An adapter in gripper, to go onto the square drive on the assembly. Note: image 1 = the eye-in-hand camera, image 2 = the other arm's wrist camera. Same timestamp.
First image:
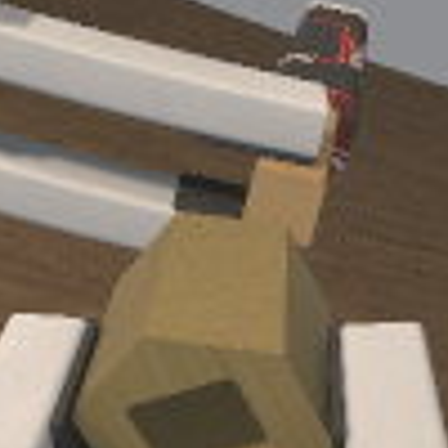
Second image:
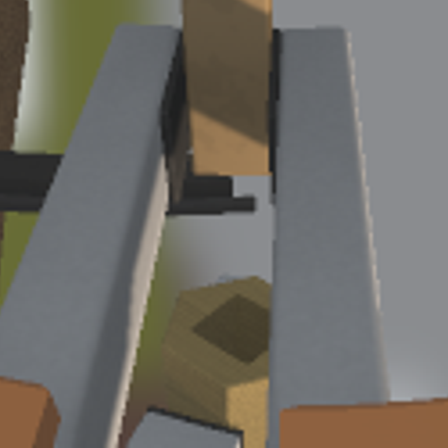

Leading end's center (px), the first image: [223, 296]
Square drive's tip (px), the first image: [282, 206]
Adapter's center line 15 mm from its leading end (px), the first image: [211, 375]
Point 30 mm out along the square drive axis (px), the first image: [252, 305]
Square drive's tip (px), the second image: [235, 154]
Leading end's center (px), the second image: [242, 327]
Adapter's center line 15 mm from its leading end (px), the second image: [242, 383]
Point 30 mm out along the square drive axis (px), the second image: [246, 317]
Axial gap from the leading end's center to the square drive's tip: 29.1 mm
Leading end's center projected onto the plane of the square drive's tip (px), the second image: [231, 168]
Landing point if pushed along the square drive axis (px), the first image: [258, 202]

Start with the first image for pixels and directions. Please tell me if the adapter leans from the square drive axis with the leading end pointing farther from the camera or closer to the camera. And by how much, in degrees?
3 degrees closer

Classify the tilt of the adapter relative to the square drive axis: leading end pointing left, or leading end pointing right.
Left

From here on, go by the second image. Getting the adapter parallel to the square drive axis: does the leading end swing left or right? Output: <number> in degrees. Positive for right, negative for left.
-2

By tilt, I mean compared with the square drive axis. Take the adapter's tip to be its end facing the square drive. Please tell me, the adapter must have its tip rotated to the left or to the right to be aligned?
To the left.
